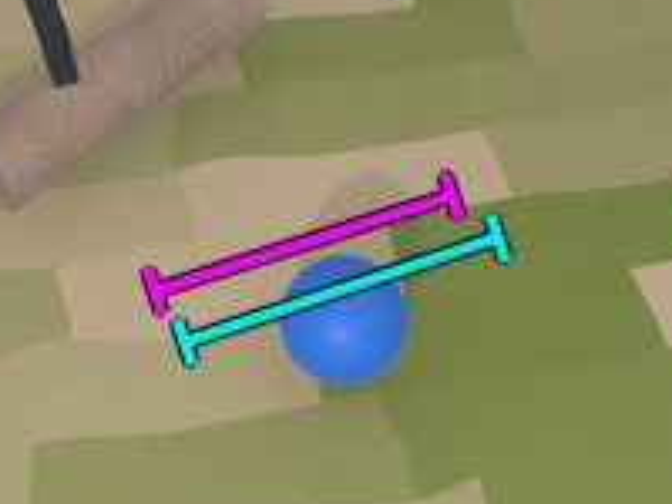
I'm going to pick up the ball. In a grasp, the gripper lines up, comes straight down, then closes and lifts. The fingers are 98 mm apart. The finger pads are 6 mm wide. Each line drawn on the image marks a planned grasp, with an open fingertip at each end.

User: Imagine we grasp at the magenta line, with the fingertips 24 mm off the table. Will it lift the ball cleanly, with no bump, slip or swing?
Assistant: No
